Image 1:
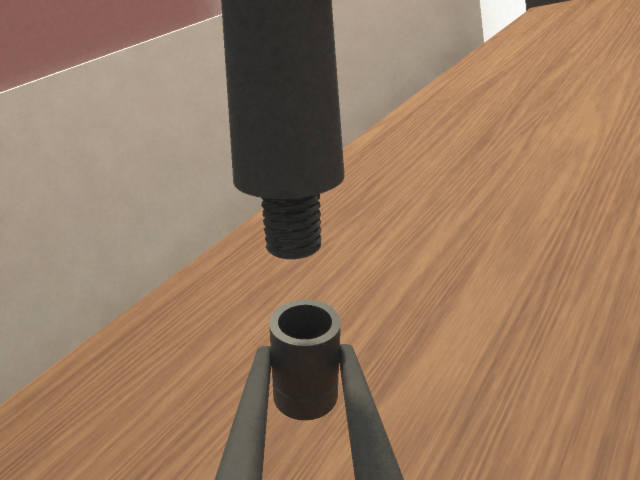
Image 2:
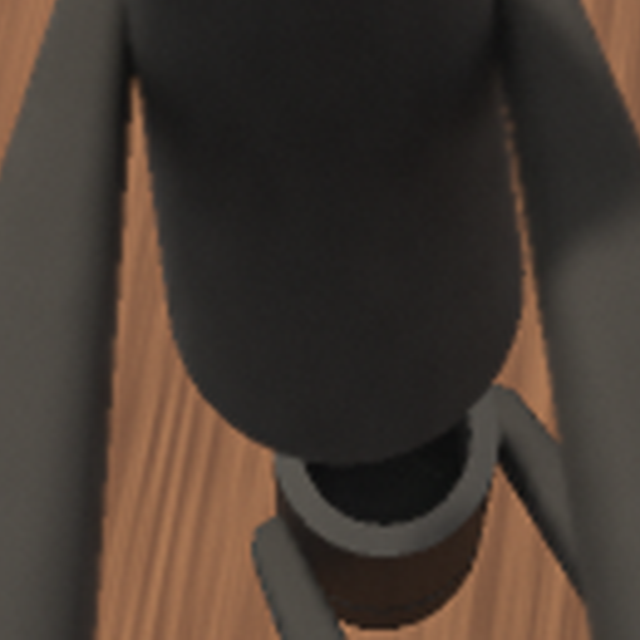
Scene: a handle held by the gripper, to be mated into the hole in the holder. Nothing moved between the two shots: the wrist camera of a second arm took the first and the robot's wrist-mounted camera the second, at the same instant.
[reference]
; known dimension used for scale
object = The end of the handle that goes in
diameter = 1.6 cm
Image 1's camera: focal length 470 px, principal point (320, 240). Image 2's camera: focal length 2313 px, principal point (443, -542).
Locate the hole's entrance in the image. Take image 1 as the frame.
(305, 321)

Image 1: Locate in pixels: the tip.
(294, 246)

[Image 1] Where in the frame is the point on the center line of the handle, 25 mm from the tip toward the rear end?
(288, 160)

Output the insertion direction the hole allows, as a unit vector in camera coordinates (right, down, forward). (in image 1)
[-0.01, 0.87, 0.49]

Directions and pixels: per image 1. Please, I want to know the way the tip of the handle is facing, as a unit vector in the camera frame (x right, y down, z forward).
[0.03, 0.88, 0.48]

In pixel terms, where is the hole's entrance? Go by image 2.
(385, 433)

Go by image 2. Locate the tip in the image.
(356, 354)

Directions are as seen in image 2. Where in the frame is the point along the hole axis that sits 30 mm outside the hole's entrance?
(391, 333)

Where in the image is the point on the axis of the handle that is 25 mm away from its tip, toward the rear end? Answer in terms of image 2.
(343, 257)

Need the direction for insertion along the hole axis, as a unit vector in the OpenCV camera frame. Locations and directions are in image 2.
[-0.04, 0.62, 0.78]

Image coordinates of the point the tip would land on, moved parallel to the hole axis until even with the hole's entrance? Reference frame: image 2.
(354, 440)

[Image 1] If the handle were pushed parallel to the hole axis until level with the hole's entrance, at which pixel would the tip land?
(295, 319)

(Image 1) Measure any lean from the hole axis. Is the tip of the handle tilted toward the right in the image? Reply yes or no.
yes

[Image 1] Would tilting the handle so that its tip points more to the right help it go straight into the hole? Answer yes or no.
no

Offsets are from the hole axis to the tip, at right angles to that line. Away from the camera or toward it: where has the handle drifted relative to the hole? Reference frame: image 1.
Away from it

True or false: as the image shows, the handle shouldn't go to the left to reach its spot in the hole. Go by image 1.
True

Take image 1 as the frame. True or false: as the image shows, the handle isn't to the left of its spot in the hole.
False

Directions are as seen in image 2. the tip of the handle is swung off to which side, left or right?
right

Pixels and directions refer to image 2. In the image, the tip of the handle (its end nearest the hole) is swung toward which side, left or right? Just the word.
right
